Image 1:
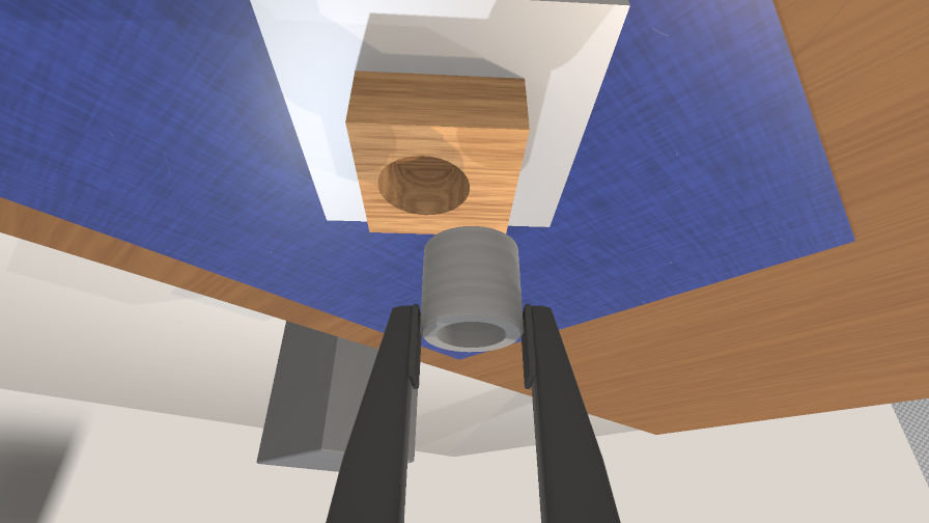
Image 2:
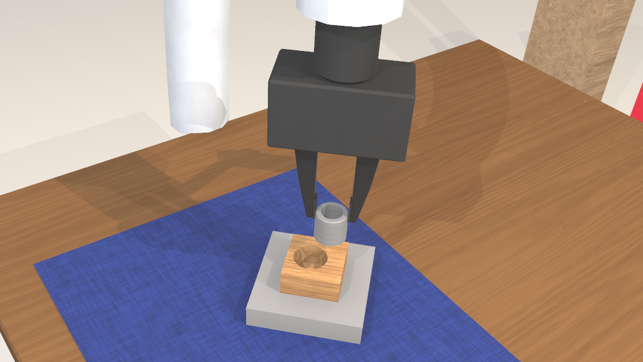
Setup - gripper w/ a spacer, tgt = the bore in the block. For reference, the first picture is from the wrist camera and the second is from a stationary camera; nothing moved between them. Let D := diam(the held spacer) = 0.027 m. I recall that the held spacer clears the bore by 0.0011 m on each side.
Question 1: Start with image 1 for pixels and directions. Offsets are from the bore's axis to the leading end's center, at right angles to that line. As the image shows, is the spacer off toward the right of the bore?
Yes

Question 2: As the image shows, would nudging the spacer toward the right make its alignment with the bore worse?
Yes

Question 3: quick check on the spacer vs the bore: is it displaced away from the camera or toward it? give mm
toward the camera, 2.6 mm
